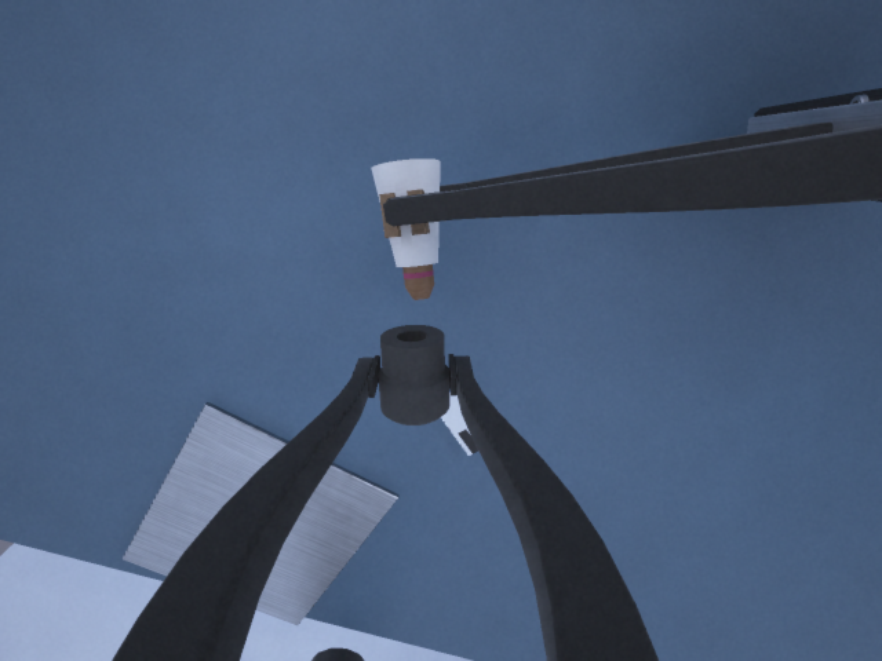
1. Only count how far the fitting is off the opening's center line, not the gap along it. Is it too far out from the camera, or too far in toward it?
Too far in toward the camera, 4 mm.

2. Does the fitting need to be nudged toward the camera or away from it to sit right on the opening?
Away from it

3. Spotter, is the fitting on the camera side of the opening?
Yes

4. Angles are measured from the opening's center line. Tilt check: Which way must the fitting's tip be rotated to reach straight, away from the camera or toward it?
The tip must be rotated 8° away from the camera.

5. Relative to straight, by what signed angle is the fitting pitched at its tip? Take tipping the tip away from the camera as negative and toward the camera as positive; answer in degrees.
+8°

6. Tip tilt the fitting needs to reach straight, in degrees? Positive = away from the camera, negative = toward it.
+8°

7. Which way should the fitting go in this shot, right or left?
It should go left.

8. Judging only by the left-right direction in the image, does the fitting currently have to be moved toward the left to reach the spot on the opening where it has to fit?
Yes

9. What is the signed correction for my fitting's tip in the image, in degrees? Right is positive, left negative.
-4°
